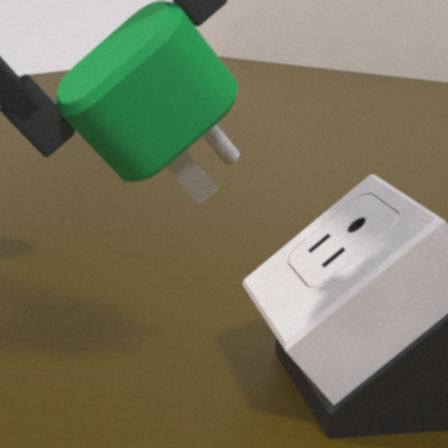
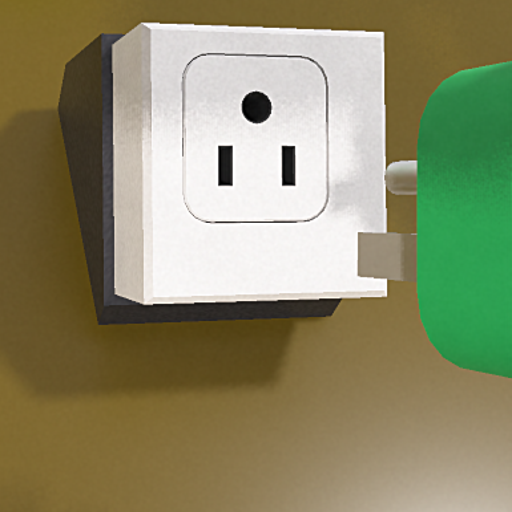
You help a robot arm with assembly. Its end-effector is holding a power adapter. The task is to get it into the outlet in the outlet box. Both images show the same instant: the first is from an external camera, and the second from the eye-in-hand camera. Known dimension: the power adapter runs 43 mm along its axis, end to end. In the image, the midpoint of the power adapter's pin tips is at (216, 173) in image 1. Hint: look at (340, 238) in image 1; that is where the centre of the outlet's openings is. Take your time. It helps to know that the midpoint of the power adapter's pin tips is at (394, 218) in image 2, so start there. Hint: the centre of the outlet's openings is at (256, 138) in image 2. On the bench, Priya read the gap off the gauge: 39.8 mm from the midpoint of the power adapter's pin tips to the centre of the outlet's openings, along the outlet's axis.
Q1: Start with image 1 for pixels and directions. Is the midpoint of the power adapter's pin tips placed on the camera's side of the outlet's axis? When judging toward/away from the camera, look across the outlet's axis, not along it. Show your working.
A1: Image 1: leading end at (216, 173), outlet at (340, 238)
Image 2: leading end at (394, 218), outlet at (256, 138)
Let g be the gap along the axis, d the offset away from image 1's camera, and s the offset to the right in image 1
s ≈ -14.8 mm
In image 1 it looks 33.5 mm out along the axis: 0.9 g + 0.44 d + 0.01 s = 33.5
In image 2 it looks 17.0 mm out along the axis: 0.4 g - 0.89 d + 0.21 s = 17.0
Solving: g = 39.7 mm, d = -4.7 mm
Answer: Yes

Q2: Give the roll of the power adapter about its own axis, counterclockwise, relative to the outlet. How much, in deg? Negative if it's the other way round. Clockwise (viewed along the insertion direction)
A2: -1

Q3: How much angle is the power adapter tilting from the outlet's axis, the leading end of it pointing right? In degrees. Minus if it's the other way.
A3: 0

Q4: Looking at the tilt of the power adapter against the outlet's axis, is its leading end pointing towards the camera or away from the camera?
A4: Away

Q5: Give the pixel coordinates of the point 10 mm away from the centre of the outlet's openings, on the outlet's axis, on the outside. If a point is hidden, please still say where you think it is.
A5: (320, 213)

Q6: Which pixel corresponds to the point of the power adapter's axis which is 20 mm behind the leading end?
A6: (170, 120)

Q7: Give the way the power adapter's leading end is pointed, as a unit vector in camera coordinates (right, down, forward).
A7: [0.59, 0.62, 0.52]

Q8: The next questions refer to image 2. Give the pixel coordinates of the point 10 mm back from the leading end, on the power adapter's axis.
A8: (447, 218)

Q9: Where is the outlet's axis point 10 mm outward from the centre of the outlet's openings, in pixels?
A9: (279, 133)

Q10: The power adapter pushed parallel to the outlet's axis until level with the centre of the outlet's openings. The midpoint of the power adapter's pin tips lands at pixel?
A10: (278, 217)

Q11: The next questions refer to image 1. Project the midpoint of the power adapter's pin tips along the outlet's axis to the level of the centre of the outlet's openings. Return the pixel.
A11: (303, 277)

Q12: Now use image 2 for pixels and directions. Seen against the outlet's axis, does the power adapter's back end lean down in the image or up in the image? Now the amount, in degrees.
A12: 1° down

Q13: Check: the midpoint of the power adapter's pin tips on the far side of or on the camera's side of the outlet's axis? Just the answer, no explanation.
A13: Far side

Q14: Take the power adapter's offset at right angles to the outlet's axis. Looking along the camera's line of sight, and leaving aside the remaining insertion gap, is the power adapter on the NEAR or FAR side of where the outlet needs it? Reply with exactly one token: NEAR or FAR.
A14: FAR
